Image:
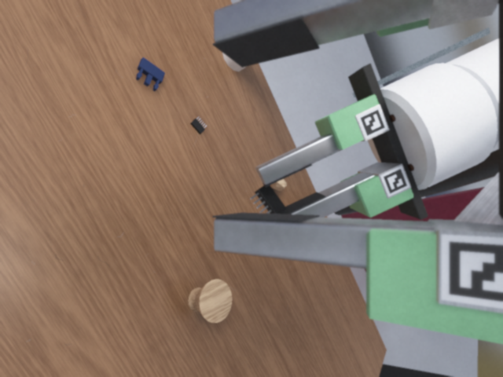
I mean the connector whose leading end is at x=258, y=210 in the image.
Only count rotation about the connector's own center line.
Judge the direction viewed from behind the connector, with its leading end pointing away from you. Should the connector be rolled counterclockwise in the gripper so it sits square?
yes
